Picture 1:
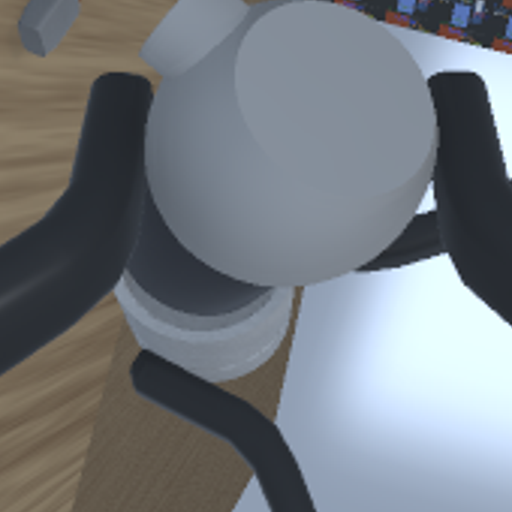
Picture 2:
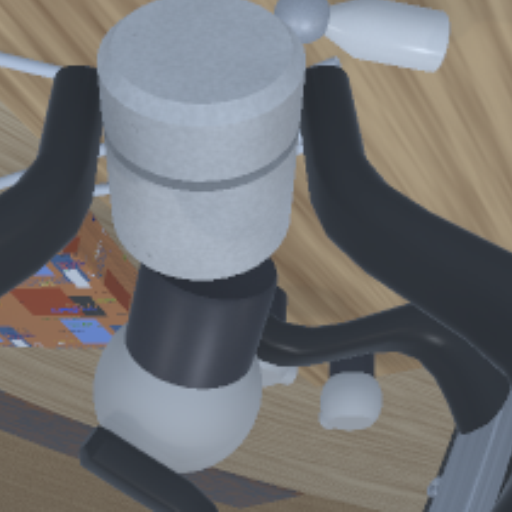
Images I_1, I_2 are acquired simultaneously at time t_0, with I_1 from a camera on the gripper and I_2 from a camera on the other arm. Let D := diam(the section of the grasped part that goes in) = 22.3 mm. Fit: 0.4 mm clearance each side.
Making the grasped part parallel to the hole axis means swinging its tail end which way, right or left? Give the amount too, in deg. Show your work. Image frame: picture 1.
Tip at [196, 235]
30 mm back along its center line: [290, 143]
If it were straight, that would be at [182, 141]
The difference has a component of 107.5 px right
At about 9.73 px/mm, that's 107.5 / 9.73 = 11.0 mm
Its tail end leans asin(11.0 / 30) = 22° that way, so its tip points left
Final answer: 22 degrees left
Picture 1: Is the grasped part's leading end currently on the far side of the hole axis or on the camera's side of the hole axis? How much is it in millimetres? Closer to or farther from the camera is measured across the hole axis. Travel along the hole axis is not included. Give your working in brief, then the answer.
Picture 1: tip at [196, 235], hole at [201, 249]
Picture 2: tip at [212, 260], hole at [201, 209]
Let g be the gap along the axis, d the offset away from picture 1's camera, and s the offset to the right in picture 1
s ≈ -0.4 mm
In picture 1 it looks 1.9 mm out along the axis: 0.31 g + 0.95 d = 1.9
In picture 2 it looks 8.3 mm out along the axis: 0.66 g - 0.46 d + 0.6 s = 8.3
Solving: g = 11.7 mm, d = -1.8 mm
Final answer: 1.8 mm to the camera's side
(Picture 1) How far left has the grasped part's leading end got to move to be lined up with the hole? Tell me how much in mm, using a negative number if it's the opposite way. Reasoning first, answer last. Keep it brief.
Tip at [196, 235], hole at [201, 249]
Gap along the axis ≈ 11.8 mm
Pushed straight in, it lands at [200, 261]
Its miss has a component of 2.7 px left
Scale that way ≈ 7.25 px/mm
Offset = 2.7 / 7.25 = 0.4 mm
Final answer: -0.4
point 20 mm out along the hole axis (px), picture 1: [193, 199]
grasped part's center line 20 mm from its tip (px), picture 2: [188, 351]
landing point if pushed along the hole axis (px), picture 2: [212, 213]
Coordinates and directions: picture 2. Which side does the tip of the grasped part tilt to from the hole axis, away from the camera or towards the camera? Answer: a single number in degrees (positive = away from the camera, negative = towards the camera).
19
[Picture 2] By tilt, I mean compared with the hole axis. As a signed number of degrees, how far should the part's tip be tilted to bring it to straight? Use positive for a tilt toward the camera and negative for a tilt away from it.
+19°
